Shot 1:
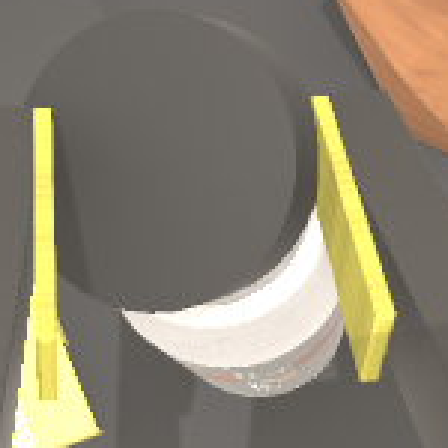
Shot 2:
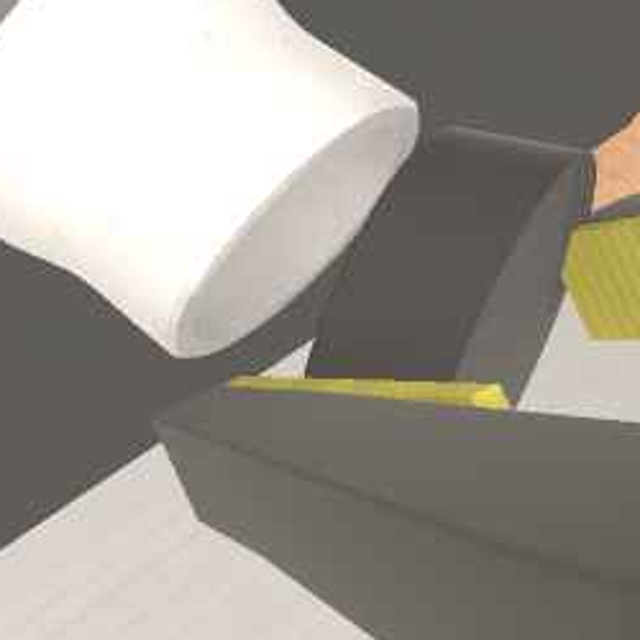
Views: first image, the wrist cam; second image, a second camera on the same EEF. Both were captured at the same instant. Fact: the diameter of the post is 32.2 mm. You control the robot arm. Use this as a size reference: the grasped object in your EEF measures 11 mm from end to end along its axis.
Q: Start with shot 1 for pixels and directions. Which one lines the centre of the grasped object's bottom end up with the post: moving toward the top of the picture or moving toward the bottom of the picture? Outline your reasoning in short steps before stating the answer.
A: Leading end at [182, 159], post at [210, 210]
Gap along the axis ≈ 9.5 mm
Pushed straight on, it lands at [190, 176]
Its miss has a component of 34.7 px toward the top of the picture
Scale that way ≈ 7.08 px/mm
Offset = 34.7 / 7.08 = 4.9 mm
Final answer: Down
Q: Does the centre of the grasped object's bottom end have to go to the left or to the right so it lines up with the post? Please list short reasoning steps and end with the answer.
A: Leading end at [182, 159], post at [210, 210]
Gap along the axis ≈ 9.5 mm
Pushed straight on, it lands at [190, 176]
Its miss has a component of 17.9 px to the left
Scale that way ≈ 7.39 px/mm
Offset = 17.9 / 7.39 = 2.4 mm
Final answer: Right
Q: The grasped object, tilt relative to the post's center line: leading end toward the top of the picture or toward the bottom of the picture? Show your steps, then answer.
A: Leading end at [182, 159]
10 mm back along its center line: [151, 161]
If it were straight, that would be at [172, 139]
The difference has a component of 18.4 px toward the bottom of the picture
At about 7.85 px/mm, that's 18.4 / 7.85 = 2.3 mm
Its back end leans asin(2.3 / 10) = 13° that way, so its leading end points toward the top of the picture
Final answer: Up
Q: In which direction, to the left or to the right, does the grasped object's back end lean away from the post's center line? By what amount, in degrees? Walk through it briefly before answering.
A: Leading end at [182, 159]
10 mm back along its center line: [151, 161]
If it were straight, that would be at [172, 139]
The difference has a component of 23.1 px to the left
At about 8.21 px/mm, that's 23.1 / 8.21 = 2.8 mm
Its back end leans asin(2.8 / 10) = 16° that way, so its leading end points to the right
Final answer: Left, 16°
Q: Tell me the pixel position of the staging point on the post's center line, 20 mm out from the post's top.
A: [193, 175]
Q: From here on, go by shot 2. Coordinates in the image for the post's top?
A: [295, 239]
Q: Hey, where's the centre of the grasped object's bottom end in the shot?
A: [380, 313]
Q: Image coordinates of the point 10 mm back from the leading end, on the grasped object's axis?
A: [494, 346]
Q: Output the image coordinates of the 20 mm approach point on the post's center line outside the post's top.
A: [474, 373]
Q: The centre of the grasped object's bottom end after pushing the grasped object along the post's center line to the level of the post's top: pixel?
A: [302, 255]
